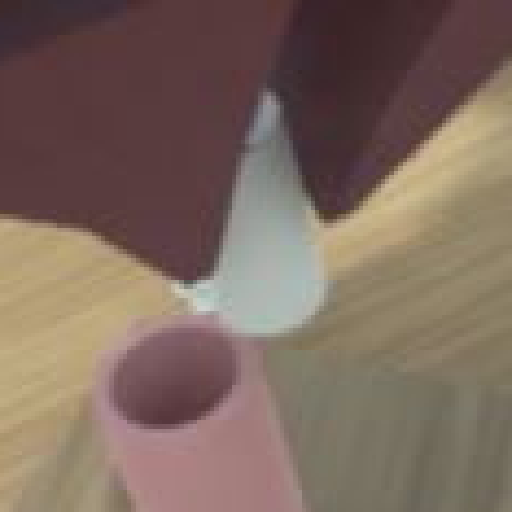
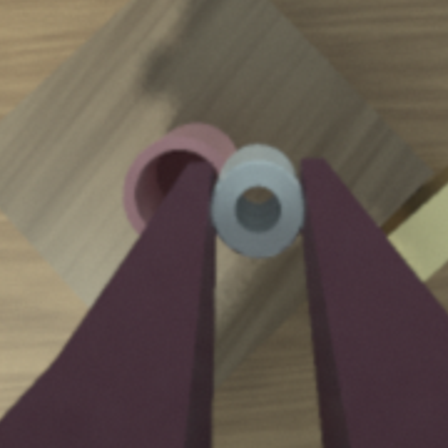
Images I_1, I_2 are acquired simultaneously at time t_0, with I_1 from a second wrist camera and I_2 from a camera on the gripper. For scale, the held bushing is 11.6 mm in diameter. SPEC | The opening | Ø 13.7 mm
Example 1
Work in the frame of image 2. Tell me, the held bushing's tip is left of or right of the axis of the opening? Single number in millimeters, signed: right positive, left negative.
12

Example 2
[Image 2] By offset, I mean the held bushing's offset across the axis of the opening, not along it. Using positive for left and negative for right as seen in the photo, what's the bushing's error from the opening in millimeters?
-12 mm

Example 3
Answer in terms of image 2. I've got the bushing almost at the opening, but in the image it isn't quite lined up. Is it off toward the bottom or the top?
top

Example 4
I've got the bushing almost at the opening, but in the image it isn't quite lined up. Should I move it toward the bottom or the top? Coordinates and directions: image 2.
bottom
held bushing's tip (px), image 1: (270, 294)
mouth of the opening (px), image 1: (174, 375)
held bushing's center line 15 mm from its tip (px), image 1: (238, 182)
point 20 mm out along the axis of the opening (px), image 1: (121, 229)
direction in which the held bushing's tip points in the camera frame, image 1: [0.22, 0.77, 0.59]
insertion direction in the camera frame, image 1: [0.22, 0.77, 0.59]
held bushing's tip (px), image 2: (257, 183)
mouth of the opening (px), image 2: (179, 193)
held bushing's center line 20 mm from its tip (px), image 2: (258, 205)
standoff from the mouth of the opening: 3 mm
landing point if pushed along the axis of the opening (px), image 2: (257, 180)
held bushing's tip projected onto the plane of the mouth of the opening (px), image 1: (276, 316)
